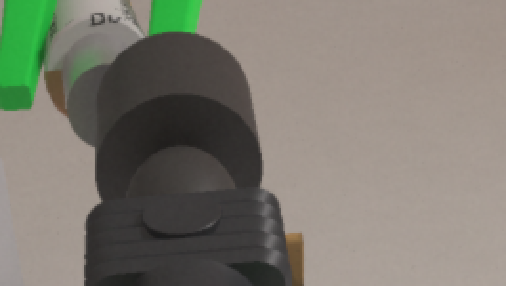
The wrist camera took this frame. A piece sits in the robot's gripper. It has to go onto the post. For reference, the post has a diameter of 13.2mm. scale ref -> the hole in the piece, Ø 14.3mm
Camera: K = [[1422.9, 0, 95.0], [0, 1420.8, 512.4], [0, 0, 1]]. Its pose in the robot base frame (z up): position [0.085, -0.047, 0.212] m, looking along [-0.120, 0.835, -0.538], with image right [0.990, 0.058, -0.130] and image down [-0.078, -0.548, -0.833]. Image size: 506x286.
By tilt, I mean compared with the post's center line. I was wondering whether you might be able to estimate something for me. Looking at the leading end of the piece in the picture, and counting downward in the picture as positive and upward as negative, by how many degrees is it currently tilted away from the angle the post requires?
-13°
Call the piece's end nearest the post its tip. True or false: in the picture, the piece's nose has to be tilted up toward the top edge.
False
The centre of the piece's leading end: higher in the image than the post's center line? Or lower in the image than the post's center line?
Higher
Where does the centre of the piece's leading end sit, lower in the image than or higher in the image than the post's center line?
Higher
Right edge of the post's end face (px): (151, 106)
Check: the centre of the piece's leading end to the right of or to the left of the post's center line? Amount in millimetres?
Right, 9.8 mm
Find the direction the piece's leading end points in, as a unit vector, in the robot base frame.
[-0.03, 0.99, 0.13]
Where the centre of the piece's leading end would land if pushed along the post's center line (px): (171, 102)
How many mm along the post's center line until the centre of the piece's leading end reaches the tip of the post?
Hard to tell when looking along the axis: about 0 to 16 mm. A side view would settle it.
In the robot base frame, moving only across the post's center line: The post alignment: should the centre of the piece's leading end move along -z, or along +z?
+z
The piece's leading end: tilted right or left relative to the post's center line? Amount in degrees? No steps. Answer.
Right, 3 degrees
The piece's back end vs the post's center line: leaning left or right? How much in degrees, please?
Left, 3 degrees
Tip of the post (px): (109, 107)
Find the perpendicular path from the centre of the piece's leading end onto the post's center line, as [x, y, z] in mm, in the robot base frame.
[-9.7, -1.1, 0.7]
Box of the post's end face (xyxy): [66, 63, 151, 149]
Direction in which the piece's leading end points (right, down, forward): [0.01, -0.65, 0.76]
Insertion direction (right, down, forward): [-0.05, -0.46, 0.89]
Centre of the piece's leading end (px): (173, 106)
